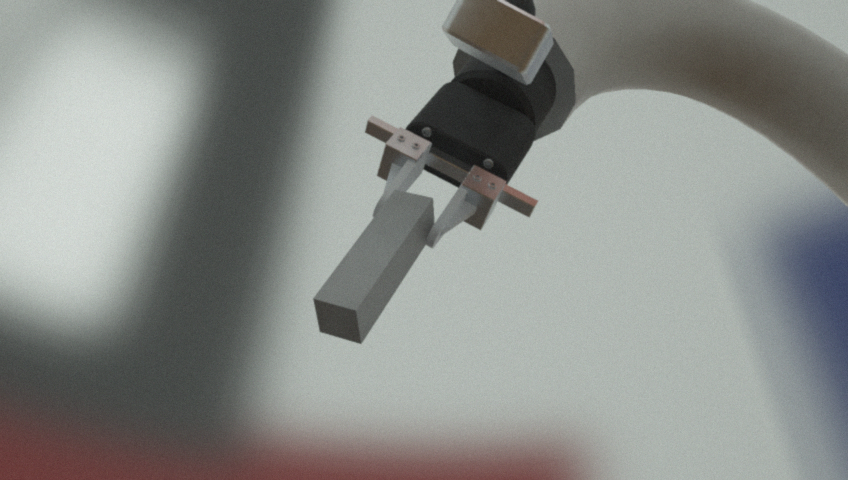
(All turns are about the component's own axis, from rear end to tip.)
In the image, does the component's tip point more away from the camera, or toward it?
Toward

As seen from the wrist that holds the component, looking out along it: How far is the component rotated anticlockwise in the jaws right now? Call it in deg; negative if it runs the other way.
-19

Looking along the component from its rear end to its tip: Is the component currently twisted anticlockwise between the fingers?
No
